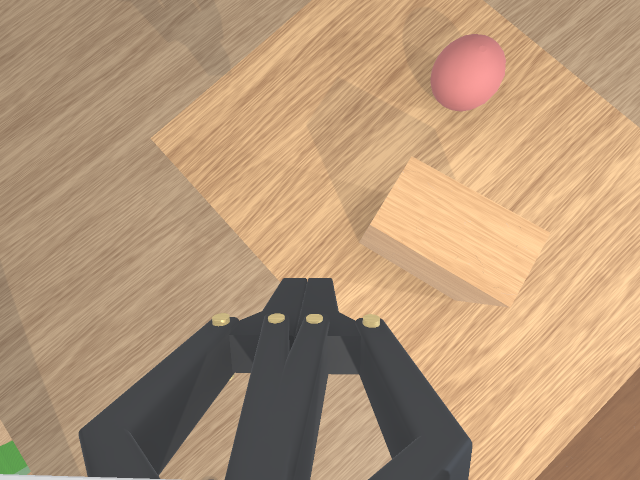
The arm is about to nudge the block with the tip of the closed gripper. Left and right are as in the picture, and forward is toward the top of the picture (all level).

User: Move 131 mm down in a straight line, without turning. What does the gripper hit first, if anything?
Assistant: Nothing
